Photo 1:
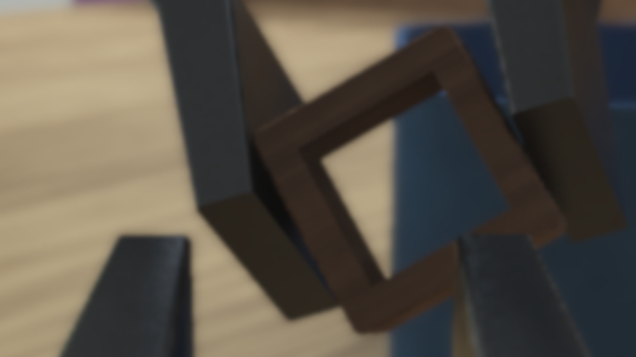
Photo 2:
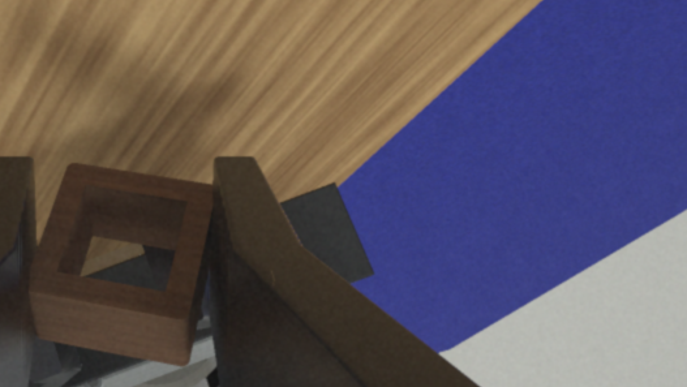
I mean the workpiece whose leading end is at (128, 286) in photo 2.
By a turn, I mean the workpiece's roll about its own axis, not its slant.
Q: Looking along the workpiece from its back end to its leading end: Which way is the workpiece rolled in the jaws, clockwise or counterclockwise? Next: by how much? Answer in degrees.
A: Clockwise, 14°

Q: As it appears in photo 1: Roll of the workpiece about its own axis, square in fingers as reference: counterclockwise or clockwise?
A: Counterclockwise

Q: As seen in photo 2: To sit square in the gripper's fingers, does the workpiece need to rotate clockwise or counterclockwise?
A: Counterclockwise

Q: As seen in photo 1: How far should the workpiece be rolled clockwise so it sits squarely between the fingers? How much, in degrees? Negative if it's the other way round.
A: 14
